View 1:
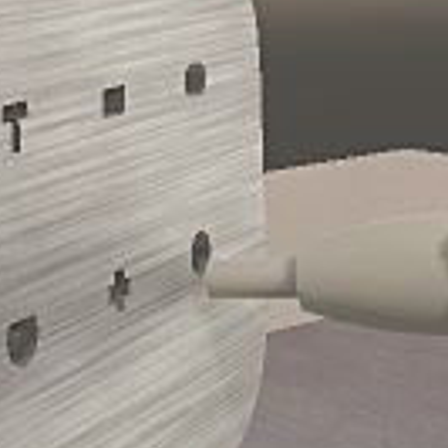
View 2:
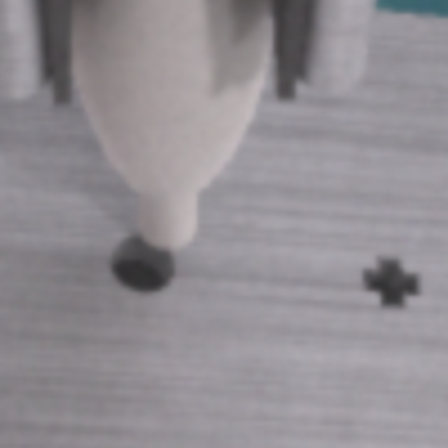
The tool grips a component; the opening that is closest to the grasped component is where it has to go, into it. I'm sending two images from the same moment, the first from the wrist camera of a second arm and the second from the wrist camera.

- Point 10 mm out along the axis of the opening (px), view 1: (274, 258)
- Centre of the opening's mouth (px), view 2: (143, 263)
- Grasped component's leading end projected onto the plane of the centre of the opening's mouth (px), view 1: (195, 278)
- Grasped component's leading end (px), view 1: (210, 279)

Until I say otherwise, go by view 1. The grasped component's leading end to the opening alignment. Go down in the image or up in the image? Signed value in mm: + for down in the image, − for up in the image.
-3

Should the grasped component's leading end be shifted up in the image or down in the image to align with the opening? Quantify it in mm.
Up, 3 mm

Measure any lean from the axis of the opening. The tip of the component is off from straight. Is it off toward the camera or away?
toward
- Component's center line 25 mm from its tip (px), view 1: (412, 274)
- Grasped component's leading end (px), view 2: (168, 225)
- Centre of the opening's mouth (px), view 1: (200, 253)
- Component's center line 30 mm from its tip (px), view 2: (170, 24)
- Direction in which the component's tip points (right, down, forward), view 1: [-0.96, 0.07, 0.26]
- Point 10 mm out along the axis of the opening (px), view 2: (165, 201)

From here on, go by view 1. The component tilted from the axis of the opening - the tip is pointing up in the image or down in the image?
Down

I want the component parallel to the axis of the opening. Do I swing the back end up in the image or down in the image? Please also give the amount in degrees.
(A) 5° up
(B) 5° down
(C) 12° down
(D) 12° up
B
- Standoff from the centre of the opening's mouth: 2 mm
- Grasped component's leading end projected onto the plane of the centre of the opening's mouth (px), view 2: (163, 237)
